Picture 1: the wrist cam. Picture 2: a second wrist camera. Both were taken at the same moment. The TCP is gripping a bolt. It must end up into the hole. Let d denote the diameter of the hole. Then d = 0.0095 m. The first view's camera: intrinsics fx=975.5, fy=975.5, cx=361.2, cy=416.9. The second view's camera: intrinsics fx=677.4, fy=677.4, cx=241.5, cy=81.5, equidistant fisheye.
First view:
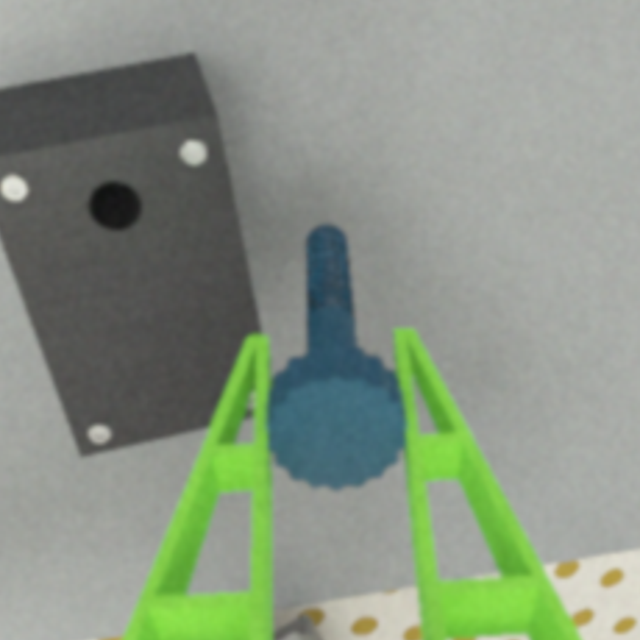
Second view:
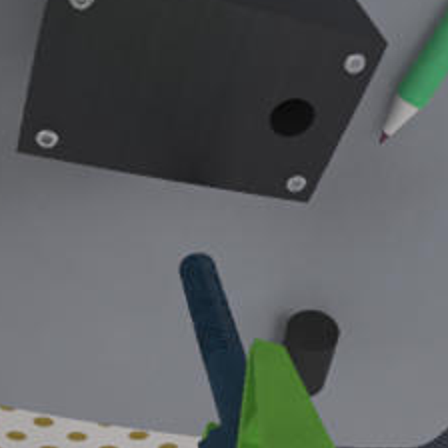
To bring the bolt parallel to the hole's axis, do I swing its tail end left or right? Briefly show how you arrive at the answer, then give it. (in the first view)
Tip at (326, 242)
50 mm back along its center line: (335, 402)
If it were straight, that would be at (399, 393)
The difference has a component of 63.7 px left
At about 7.08 px/mm, that's 63.7 / 7.08 = 9.0 mm
Its tail end leans asin(9.0 / 50) = 10° that way, so its tip points right
Answer: Right

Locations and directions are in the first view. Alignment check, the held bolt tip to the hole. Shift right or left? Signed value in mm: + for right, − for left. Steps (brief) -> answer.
Tip at (326, 242), hole at (115, 206)
Gap along the axis ≈ 10.0 mm
Pushed straight in, it lands at (315, 220)
Its miss has a component of 188.7 px right
Scale that way ≈ 5.45 px/mm
Offset = 188.7 / 5.45 = 34.6 mm
Answer: -34.6

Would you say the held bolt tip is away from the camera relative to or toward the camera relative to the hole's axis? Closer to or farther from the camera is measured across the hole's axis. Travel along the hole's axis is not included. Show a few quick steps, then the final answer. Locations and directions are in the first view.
The first view: tip at (326, 242), hole at (115, 206)
The second view: tip at (196, 266), hole at (292, 117)
Let g be the gap along the axis, d the offset away from the first view's camera, and s the offset to the right in the first view
s ≈ 34.6 mm
In the first view it looks 7.6 mm out along the axis: 0.39 g + 0.89 d - 0.22 s = 7.6
In the second view it looks 22.5 mm out along the axis: 0.61 g - 0.46 d + 0.64 s = 22.5
Solving: g = 10.1 mm, d = 12.7 mm
Answer: Away
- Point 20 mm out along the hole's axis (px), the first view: (119, 255)
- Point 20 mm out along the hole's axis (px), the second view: (316, 181)
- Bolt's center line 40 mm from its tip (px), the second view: (238, 404)
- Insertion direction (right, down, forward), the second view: [-0.16, -0.53, 0.83]
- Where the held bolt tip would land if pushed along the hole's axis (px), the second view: (191, 234)

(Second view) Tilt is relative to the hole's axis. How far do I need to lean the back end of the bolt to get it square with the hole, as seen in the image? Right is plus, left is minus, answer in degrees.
-6°

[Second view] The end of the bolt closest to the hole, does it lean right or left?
It leans left.
